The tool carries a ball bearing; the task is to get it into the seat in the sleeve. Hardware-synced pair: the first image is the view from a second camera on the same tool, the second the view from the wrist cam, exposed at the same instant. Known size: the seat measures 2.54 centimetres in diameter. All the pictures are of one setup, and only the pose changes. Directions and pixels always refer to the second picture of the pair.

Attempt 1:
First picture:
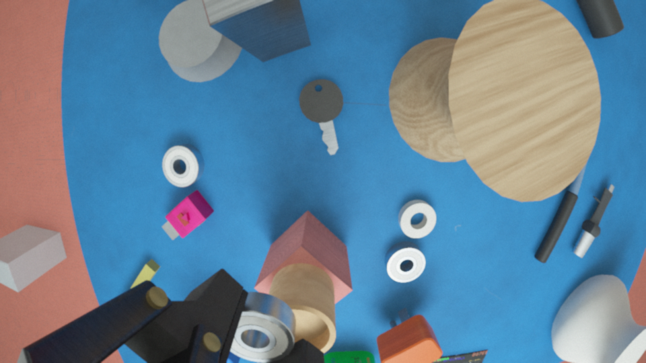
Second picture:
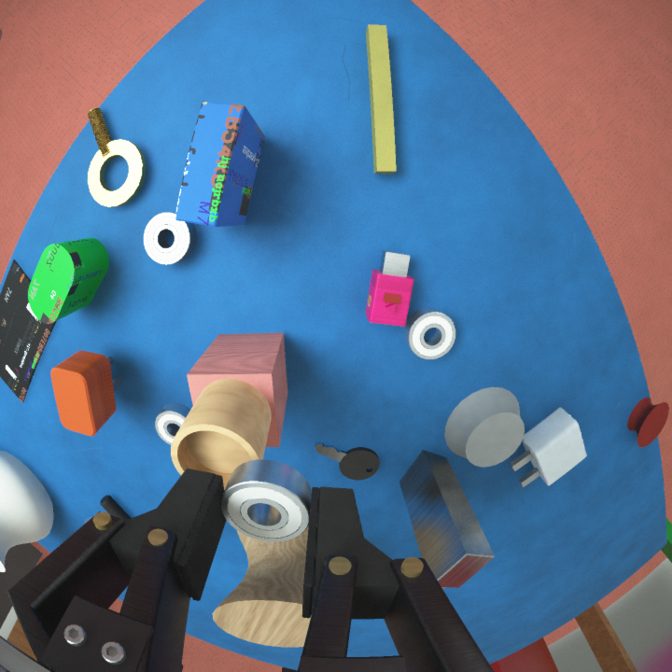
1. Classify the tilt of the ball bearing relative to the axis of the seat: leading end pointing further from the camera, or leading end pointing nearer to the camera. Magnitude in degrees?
0°
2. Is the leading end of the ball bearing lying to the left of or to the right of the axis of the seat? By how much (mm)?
right, 18.4 mm
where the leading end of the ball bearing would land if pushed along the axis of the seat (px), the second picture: (272, 471)

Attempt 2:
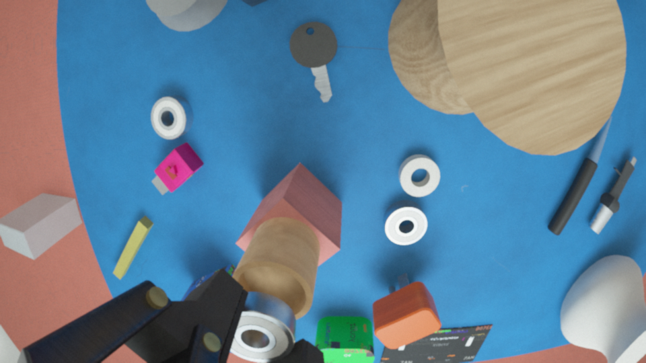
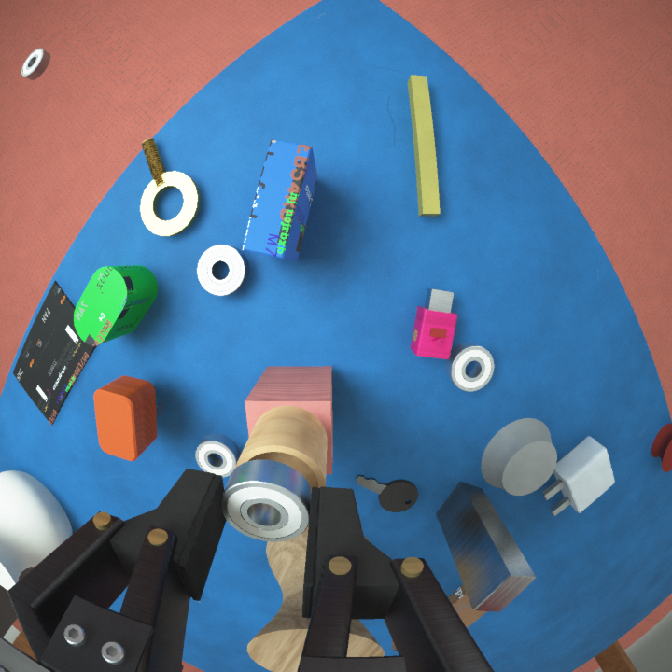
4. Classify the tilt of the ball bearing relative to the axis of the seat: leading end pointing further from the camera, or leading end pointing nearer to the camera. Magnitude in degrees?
nearer, 6°
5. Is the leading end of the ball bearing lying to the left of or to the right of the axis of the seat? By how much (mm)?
left, 2.2 mm
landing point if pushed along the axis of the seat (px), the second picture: (274, 474)
